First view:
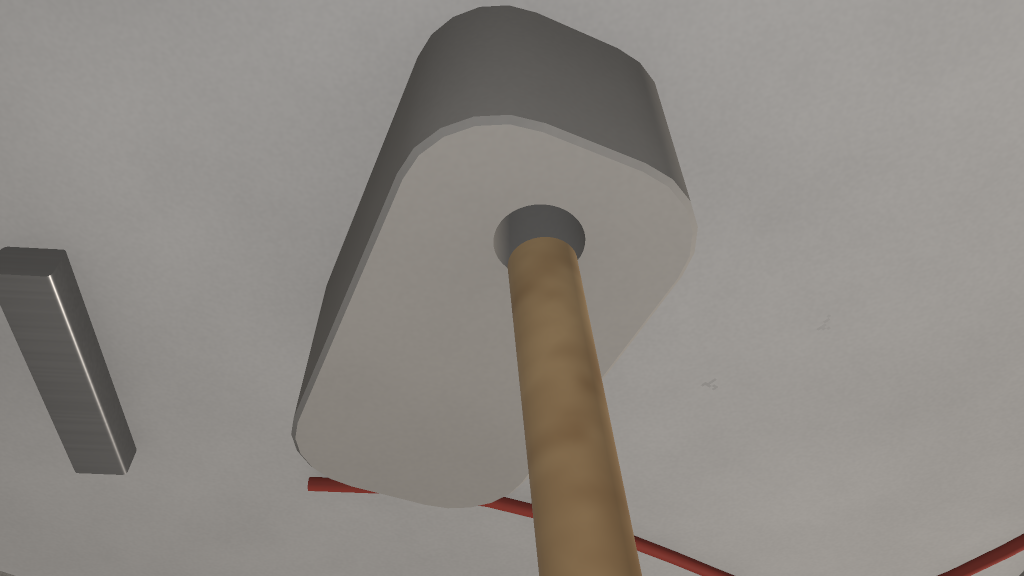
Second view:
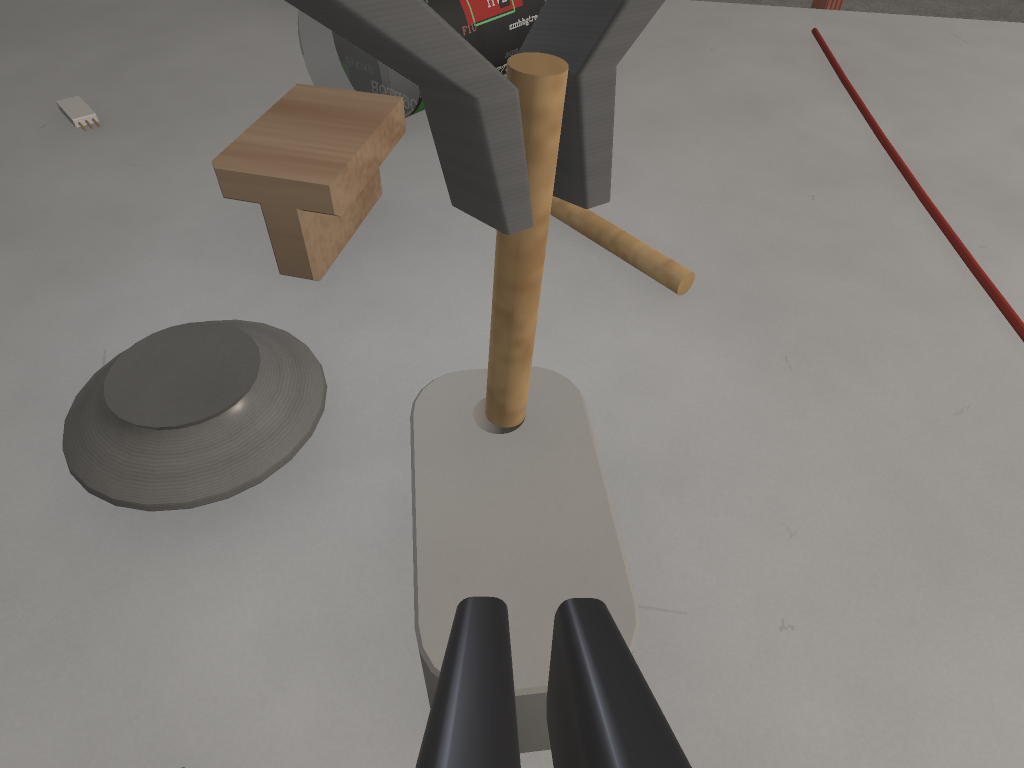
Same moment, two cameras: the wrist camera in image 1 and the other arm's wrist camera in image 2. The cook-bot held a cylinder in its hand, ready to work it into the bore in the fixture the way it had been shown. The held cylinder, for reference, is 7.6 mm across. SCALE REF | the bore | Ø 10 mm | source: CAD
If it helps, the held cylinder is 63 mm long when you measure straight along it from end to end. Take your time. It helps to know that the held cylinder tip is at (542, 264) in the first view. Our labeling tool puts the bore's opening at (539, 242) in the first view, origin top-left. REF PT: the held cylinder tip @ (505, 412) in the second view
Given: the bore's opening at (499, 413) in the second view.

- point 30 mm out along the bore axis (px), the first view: (551, 468)
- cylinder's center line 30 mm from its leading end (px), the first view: (578, 500)
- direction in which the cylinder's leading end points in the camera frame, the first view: [-0.06, -0.66, 0.75]
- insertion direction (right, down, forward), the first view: [0.00, -0.66, 0.75]
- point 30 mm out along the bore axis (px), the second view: (499, 290)
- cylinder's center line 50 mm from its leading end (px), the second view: (528, 164)
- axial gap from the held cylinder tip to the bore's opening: 2 mm
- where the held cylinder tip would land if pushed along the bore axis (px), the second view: (505, 418)
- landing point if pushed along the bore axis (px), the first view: (541, 254)
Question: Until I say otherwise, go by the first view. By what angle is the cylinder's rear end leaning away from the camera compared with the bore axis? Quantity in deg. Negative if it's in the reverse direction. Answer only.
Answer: 1
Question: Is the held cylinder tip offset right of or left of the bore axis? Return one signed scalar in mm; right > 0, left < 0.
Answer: 0
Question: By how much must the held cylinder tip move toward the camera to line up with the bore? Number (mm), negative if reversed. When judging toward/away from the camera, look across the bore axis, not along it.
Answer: 2
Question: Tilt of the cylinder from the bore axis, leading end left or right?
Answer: left
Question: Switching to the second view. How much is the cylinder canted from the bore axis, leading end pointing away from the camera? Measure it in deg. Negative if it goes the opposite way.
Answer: -2
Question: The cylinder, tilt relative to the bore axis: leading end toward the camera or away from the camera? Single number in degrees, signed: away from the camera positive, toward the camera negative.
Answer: -2
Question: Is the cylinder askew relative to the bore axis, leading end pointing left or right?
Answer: left
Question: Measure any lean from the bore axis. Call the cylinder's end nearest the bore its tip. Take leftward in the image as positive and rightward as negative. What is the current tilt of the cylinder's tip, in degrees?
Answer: 3°
